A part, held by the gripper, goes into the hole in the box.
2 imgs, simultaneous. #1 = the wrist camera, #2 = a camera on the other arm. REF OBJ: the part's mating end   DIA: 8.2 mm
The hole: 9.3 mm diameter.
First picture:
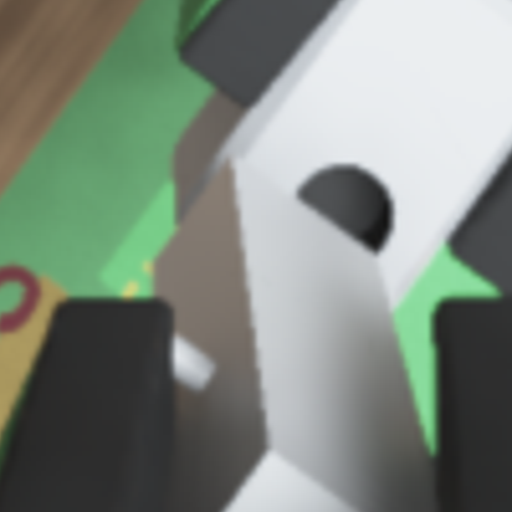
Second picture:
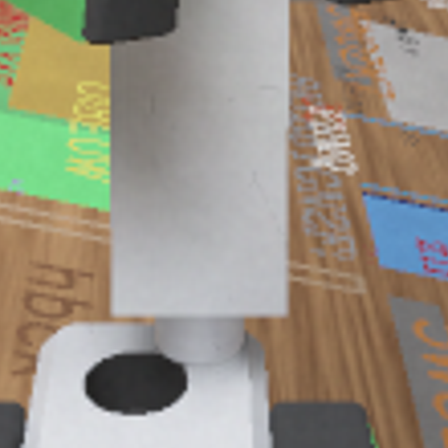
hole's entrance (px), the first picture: (342, 217)
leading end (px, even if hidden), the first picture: (260, 229)
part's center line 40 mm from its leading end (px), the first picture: (300, 495)
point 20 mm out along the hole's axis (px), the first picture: (369, 329)
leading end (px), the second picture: (199, 339)
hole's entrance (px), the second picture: (135, 382)
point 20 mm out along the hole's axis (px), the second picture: (133, 168)
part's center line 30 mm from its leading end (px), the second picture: (199, 23)
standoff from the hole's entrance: 1 mm
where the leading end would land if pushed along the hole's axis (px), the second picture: (199, 353)
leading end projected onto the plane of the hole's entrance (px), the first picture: (259, 222)
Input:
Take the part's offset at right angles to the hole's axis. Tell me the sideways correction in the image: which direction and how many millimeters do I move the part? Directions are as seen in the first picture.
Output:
Right, 7 mm
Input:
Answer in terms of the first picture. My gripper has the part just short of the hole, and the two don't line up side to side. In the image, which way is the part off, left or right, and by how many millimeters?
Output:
Left, 7 mm
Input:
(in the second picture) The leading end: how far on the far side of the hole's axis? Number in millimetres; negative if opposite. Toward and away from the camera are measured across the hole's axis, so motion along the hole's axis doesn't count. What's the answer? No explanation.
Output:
4
